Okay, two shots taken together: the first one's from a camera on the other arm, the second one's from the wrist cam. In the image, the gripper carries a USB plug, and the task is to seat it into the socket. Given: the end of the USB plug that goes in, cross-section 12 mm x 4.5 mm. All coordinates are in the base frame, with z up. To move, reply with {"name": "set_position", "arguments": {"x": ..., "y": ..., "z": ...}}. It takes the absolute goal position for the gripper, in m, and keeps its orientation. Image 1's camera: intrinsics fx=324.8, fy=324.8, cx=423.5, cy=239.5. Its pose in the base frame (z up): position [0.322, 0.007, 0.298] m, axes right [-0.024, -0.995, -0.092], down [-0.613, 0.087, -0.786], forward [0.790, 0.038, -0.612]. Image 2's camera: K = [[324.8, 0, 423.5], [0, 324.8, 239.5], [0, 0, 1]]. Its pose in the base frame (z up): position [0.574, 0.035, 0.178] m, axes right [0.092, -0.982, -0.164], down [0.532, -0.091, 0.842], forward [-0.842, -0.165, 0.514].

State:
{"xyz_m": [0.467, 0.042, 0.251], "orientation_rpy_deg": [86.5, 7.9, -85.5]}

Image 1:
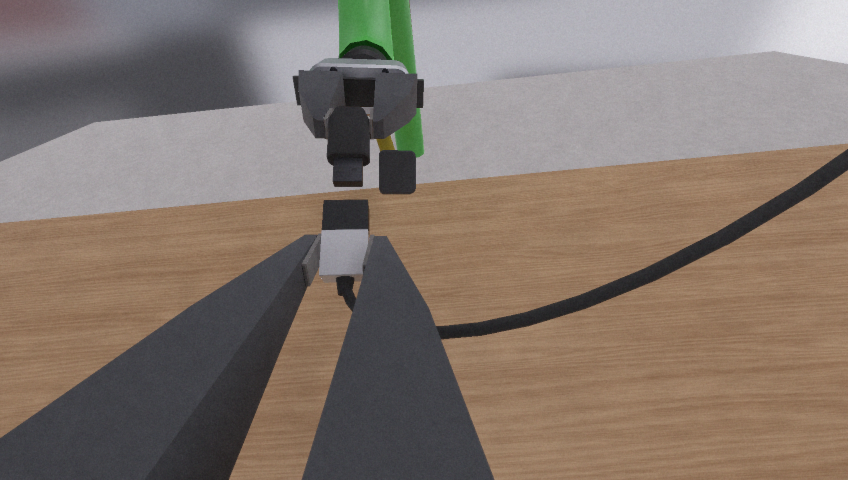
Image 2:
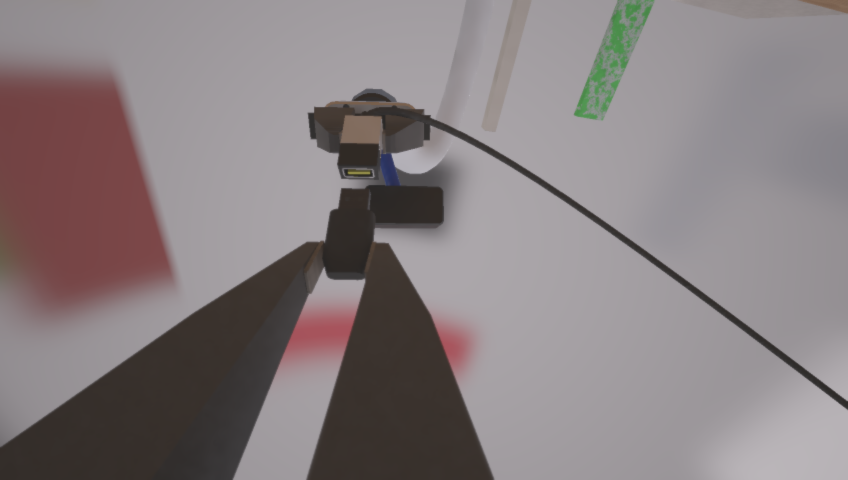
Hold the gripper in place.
{"name": "set_position", "arguments": {"x": 0.467, "y": 0.042, "z": 0.251}}

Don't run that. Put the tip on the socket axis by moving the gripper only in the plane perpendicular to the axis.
{"name": "set_position", "arguments": {"x": 0.467, "y": 0.042, "z": 0.251}}
